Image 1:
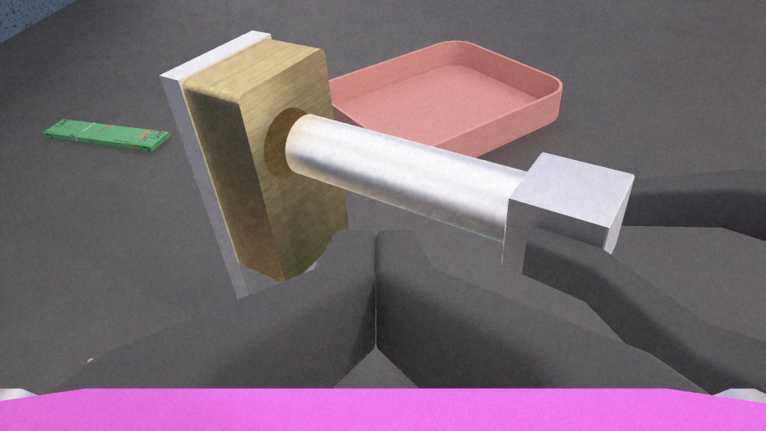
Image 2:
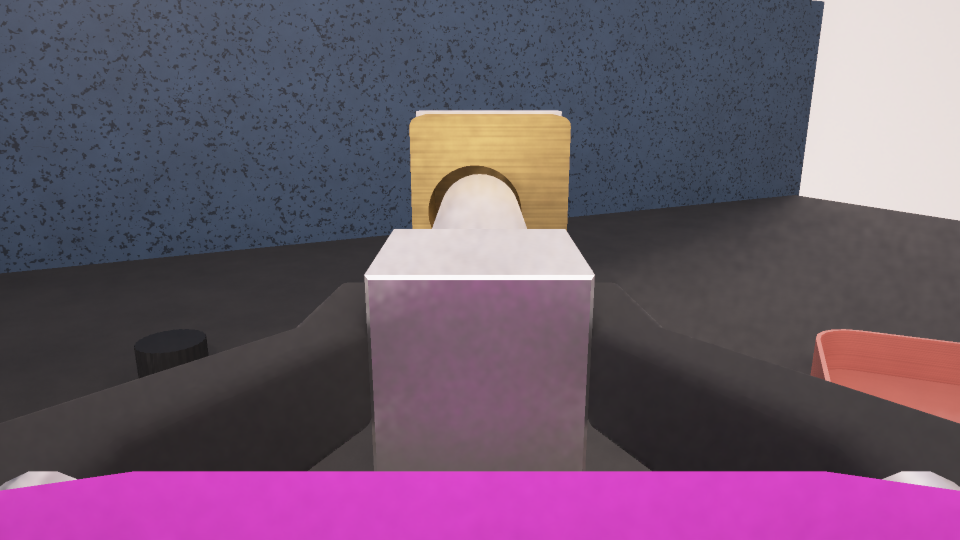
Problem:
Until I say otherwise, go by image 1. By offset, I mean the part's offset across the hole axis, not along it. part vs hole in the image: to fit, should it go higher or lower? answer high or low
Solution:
low
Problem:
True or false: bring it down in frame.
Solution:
True
